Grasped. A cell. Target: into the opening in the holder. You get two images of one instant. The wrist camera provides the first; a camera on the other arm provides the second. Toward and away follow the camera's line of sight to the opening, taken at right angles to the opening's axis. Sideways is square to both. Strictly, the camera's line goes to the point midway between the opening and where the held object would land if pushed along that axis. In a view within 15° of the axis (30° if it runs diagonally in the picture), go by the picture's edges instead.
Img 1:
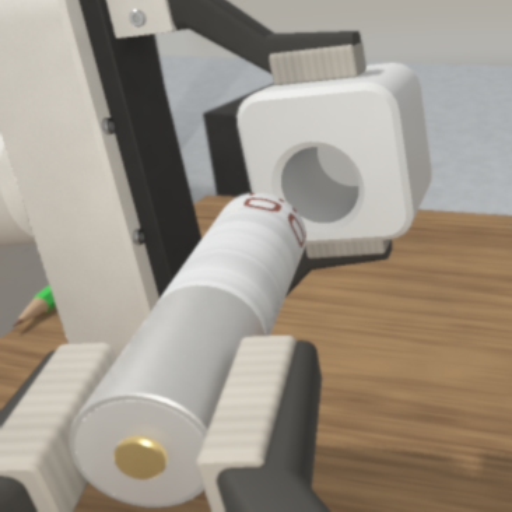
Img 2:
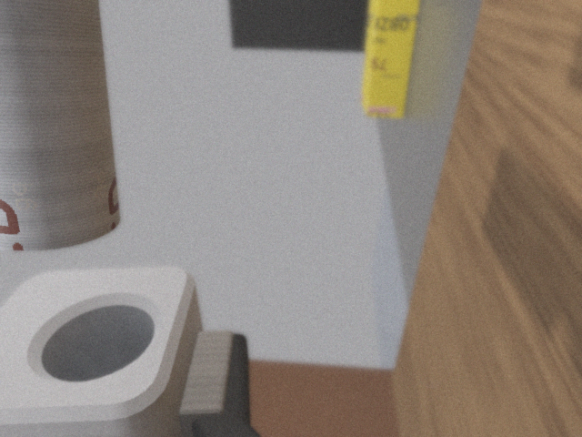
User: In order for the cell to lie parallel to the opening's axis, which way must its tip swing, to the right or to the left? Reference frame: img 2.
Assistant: right
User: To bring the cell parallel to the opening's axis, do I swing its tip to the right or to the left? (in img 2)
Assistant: right
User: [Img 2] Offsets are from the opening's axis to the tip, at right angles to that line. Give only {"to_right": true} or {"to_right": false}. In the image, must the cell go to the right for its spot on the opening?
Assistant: {"to_right": true}
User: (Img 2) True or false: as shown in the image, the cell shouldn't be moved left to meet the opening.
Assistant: True
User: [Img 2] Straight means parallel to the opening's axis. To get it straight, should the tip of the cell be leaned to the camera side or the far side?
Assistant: Lean it 4° to the far side.
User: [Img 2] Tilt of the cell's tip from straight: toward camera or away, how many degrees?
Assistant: Toward, 4°
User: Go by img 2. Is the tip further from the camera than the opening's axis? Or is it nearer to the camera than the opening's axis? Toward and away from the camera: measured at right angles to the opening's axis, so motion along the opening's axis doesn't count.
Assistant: nearer
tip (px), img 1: (262, 232)
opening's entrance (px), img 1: (317, 188)
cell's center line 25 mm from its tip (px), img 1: (232, 288)
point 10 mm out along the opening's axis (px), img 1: (305, 200)
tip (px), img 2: (54, 226)
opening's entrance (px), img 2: (97, 332)
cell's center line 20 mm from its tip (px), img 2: (34, 102)
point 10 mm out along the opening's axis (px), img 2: (85, 293)
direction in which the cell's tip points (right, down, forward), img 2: [-0.04, 0.93, 0.37]
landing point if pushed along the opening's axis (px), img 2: (96, 349)
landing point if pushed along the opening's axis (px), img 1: (301, 194)
